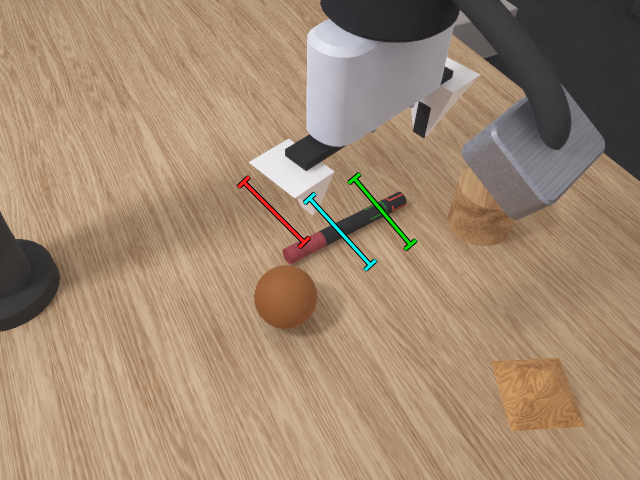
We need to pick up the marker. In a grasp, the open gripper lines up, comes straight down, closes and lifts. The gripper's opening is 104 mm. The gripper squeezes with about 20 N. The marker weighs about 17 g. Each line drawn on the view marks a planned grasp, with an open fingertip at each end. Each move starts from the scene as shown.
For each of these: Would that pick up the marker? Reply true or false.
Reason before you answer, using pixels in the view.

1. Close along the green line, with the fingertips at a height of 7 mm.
Open fingertips: [354, 178] and [410, 244]
Way in: clear.
The fingers overlap it by 9 mm from their tips.
Width at the pads: 16 mm
Once gripped, the pads press on it head-on.
Weight: about 17 g
Center of mass: [346, 226], 43 mm horizontally from the middle of where it's gripped
The pads can hold that.
Answer: true

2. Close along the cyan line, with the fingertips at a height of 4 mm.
Open fingertips: [309, 198] and [370, 265]
Way in: clear.
The fingers overlap it by 12 mm from their tips.
Width at the pads: 16 mm
Once gripped, the pads press on it head-on.
Weight: about 17 g
Center of mass: [346, 226], 7 mm horizontally from the middle of where it's gripped
The pads can hold that.
Answer: true
